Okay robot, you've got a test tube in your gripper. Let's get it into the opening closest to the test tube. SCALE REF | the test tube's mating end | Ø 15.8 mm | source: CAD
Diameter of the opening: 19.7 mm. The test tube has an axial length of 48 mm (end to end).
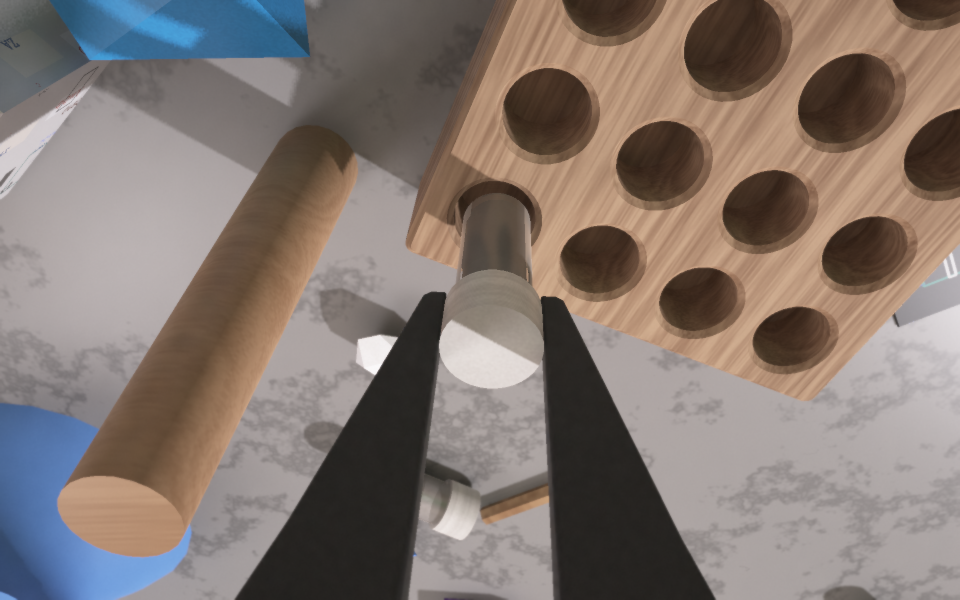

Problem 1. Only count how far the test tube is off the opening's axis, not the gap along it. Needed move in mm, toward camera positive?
-0.7 mm
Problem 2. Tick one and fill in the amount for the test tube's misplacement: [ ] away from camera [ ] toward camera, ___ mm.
Toward camera, 0.7 mm
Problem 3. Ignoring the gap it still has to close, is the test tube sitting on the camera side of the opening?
Yes
